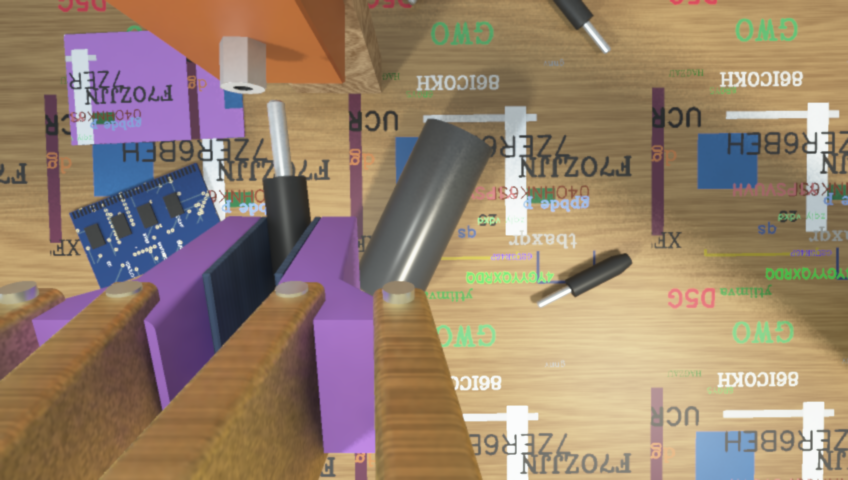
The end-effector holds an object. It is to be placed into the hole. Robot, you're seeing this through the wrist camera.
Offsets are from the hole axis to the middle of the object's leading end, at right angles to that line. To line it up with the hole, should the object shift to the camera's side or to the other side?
the other side
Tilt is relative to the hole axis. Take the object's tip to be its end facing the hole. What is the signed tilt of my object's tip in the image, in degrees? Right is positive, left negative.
-6°
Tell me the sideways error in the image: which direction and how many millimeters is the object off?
Right, 7.1 mm
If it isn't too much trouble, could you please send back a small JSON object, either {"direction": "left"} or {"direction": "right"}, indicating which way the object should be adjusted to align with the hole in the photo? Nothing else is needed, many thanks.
{"direction": "left"}
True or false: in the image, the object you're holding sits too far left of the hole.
False
